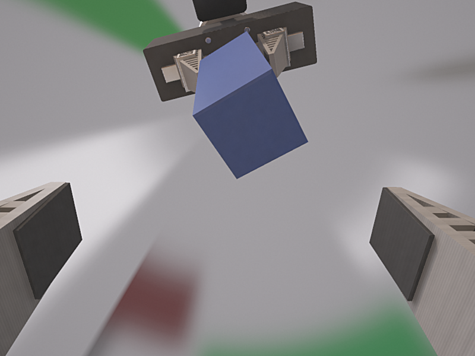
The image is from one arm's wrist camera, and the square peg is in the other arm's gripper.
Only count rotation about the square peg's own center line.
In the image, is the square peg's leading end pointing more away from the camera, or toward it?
Toward
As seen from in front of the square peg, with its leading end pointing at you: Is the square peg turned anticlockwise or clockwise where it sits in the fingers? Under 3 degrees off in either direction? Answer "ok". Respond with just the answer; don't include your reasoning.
Anticlockwise
